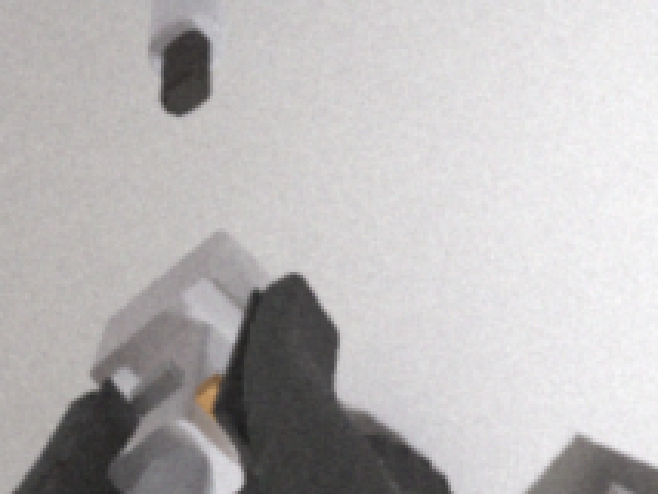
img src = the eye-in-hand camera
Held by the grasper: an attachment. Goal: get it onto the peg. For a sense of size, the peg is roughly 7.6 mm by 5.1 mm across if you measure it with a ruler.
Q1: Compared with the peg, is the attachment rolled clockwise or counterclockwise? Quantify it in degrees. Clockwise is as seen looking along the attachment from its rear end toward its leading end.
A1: counterclockwise, 8°

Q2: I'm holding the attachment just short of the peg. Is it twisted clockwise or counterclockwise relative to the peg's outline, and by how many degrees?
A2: Counterclockwise, 8 degrees.

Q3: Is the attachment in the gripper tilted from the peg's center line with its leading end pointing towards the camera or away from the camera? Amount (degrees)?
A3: towards, 3°

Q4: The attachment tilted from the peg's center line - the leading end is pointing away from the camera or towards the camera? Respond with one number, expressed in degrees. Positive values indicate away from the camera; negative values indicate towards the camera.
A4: -3

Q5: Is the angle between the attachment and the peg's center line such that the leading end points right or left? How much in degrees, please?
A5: right, 7°

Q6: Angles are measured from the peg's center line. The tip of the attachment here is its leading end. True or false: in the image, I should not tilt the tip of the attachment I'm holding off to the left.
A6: False

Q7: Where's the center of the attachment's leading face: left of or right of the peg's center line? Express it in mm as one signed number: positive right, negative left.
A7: 3.4

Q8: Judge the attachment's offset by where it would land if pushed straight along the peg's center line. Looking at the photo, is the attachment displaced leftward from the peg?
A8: No

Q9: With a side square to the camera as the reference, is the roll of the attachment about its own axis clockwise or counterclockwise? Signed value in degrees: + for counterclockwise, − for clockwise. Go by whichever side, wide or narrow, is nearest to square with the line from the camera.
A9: -34

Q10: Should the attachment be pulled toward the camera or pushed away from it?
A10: pulled

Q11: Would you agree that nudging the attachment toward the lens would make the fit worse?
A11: No

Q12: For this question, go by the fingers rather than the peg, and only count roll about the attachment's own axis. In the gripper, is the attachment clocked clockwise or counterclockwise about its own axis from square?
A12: counterclockwise
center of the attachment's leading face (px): (212, 323)
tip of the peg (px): (185, 95)
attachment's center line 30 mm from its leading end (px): (175, 478)
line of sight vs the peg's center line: 18°
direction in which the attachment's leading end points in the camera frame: [0.04, -0.53, 0.85]
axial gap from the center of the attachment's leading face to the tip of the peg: 58.8 mm
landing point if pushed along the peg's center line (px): (210, 136)
